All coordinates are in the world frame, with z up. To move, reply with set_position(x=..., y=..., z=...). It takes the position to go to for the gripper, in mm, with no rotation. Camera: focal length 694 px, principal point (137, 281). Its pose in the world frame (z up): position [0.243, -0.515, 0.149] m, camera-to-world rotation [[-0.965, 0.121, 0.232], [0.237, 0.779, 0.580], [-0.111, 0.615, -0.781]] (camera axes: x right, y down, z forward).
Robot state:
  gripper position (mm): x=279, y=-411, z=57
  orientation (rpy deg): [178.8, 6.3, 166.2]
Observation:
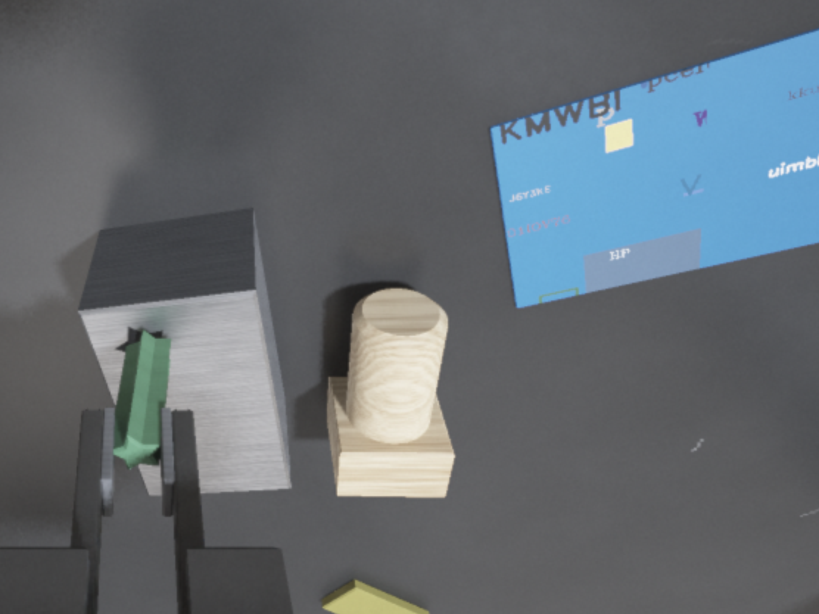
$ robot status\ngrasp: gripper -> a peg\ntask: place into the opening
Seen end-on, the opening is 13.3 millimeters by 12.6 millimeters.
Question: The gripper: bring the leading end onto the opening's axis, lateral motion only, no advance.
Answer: set_position(x=281, y=-410, z=57)
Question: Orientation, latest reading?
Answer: [178.8, 6.3, 166.2]
